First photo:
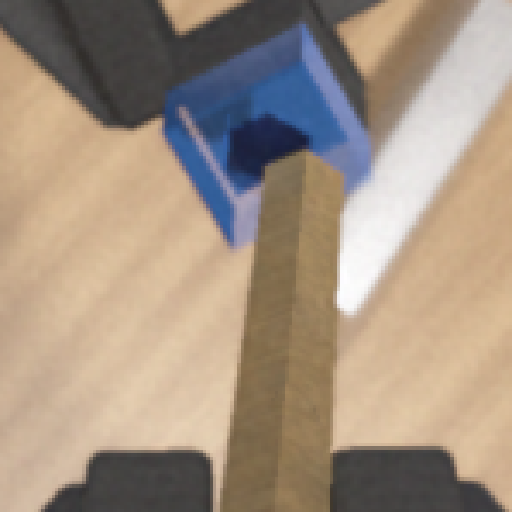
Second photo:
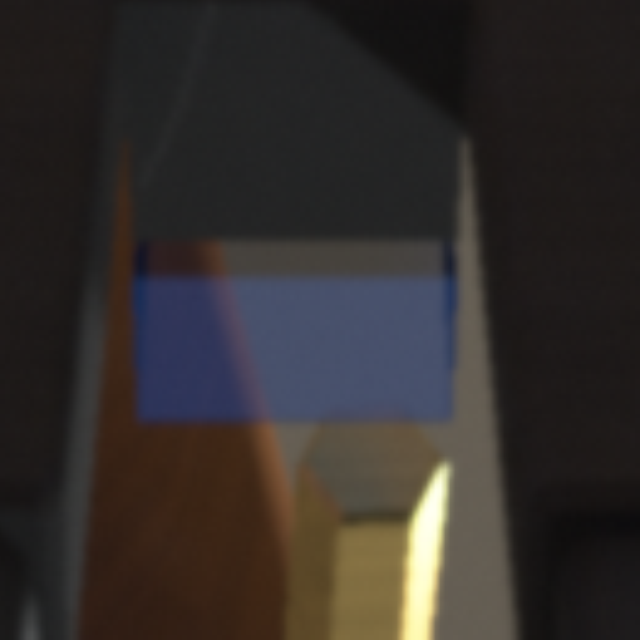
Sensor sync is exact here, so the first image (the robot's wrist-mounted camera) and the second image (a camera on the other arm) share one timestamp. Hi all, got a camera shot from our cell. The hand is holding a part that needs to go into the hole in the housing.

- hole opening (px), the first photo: (266, 159)
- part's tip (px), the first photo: (302, 189)
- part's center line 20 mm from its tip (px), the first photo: (289, 334)
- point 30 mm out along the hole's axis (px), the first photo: (255, 361)
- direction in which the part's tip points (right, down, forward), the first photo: [0.08, -0.30, 0.95]
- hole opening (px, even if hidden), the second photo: (295, 306)
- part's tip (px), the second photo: (371, 459)
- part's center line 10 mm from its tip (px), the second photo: (358, 609)
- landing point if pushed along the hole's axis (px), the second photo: (374, 309)
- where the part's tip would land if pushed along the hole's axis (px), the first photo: (303, 138)

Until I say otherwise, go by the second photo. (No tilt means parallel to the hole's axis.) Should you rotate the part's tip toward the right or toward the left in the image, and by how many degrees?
Toward the left, 2°

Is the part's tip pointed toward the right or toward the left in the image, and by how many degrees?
Toward the right, 2°

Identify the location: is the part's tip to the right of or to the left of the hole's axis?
right

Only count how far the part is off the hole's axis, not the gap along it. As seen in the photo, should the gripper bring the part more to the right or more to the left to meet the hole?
It should bring it more to the left.

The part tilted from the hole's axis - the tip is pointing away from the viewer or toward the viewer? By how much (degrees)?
0°

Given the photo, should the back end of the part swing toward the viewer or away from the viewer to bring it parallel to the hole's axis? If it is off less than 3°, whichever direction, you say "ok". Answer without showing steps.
ok

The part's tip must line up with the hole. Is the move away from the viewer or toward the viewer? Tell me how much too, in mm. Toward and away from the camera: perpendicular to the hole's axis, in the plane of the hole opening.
0 mm
